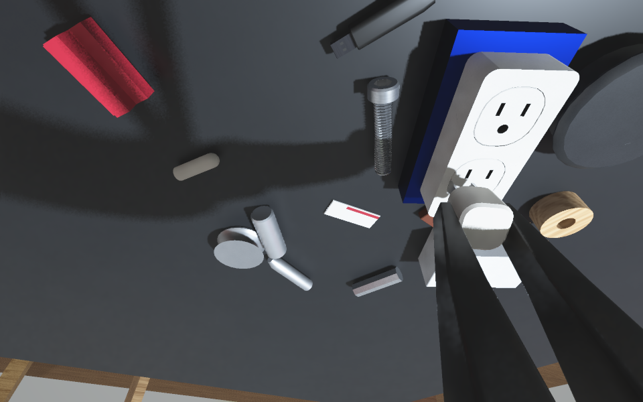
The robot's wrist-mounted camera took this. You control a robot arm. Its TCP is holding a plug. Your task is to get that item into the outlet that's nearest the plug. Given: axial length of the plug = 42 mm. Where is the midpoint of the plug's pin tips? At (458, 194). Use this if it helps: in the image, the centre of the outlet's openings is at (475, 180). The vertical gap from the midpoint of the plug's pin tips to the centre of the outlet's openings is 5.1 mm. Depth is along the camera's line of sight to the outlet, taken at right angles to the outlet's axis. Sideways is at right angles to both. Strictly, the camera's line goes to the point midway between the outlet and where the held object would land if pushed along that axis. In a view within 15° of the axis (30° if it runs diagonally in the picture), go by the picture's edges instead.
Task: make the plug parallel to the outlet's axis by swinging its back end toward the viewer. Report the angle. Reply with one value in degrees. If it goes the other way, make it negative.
-19
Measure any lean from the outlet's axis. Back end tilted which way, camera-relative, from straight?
Toward the camera.
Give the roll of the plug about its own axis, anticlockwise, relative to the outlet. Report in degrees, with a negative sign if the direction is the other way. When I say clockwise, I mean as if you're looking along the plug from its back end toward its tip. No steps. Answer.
0
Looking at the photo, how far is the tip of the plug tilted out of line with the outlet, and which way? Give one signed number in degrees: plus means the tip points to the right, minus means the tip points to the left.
-6°
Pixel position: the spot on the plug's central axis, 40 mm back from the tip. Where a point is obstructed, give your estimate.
(483, 227)
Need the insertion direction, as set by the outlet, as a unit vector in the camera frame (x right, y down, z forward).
[-0.01, -0.71, 0.71]
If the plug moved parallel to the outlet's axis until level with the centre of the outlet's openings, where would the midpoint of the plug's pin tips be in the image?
(455, 188)
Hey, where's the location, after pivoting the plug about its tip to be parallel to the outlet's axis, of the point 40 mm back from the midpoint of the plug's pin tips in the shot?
(484, 247)
